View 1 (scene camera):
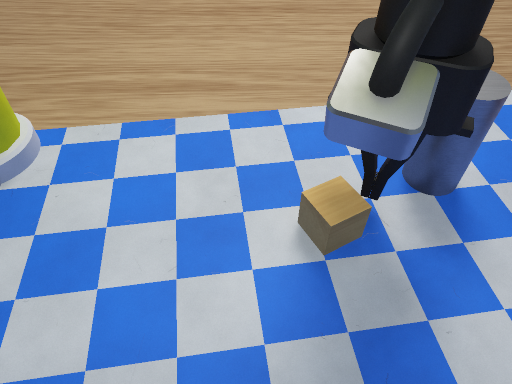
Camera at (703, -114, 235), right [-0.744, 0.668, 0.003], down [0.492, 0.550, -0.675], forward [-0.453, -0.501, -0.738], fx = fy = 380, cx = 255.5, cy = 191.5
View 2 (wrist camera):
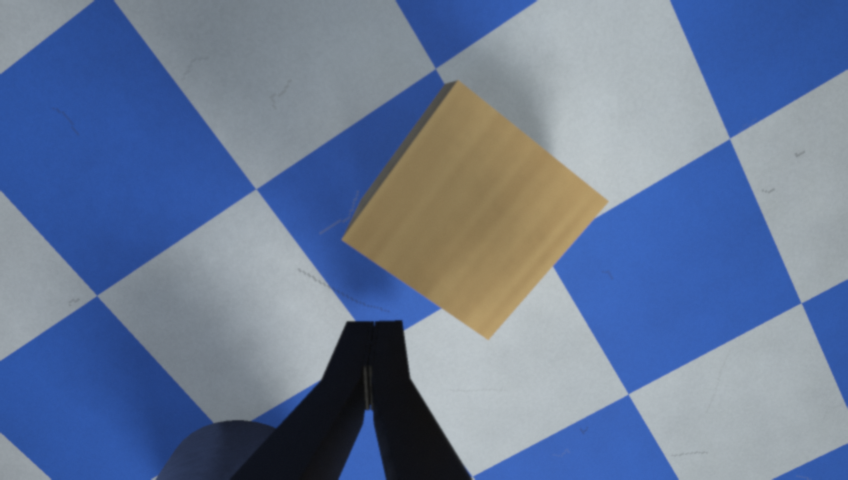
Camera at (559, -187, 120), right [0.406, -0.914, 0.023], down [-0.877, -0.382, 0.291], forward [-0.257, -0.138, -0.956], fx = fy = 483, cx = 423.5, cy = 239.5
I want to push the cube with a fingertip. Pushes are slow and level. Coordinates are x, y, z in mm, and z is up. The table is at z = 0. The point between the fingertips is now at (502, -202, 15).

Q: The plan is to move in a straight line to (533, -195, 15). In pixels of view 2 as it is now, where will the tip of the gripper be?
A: (398, 217)

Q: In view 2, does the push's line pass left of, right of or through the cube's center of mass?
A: Left of it

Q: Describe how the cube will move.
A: It slides, and turns clockwise by about 20° (seen from above).

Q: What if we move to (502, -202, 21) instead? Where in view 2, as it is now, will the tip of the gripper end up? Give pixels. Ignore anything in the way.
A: (373, 354)

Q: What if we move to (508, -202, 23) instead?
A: (382, 336)

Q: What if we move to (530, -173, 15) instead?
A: (298, 189)

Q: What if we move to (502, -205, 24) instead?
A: (385, 365)
